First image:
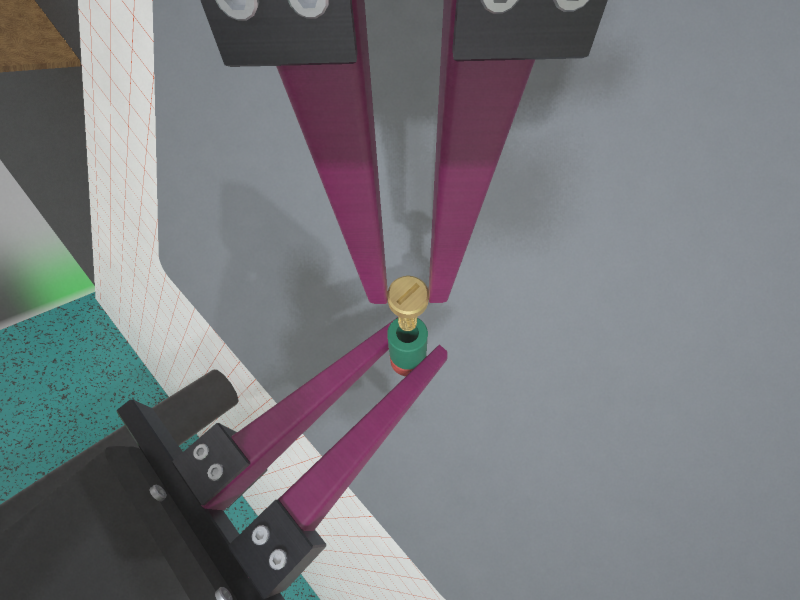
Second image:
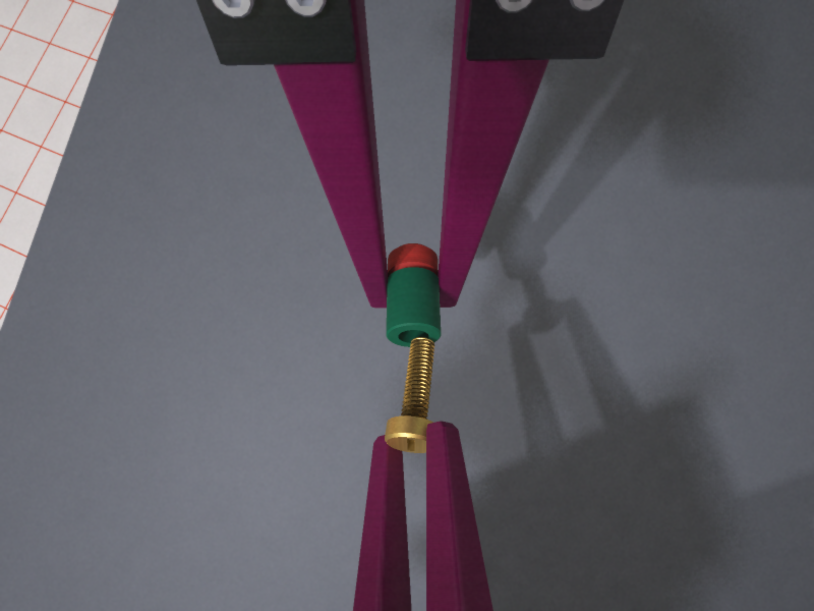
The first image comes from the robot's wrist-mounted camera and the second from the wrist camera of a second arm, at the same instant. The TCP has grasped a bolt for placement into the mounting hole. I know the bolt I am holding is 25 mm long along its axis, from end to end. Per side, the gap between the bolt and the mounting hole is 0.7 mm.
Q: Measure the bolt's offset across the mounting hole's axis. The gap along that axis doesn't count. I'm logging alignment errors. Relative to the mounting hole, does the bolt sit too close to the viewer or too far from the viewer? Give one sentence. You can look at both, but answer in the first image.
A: It sits too far from the viewer.
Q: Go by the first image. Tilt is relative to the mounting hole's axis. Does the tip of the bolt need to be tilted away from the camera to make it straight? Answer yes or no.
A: no
